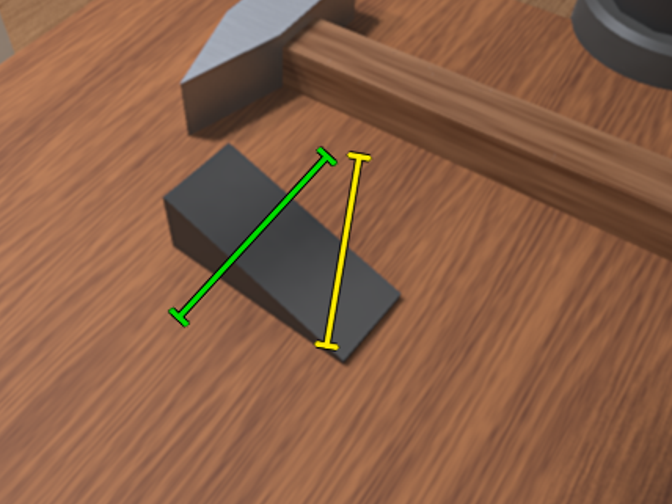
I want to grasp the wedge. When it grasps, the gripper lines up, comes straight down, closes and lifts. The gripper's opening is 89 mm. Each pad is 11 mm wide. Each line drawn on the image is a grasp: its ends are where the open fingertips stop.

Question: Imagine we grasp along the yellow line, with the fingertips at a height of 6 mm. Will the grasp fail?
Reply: Yes.
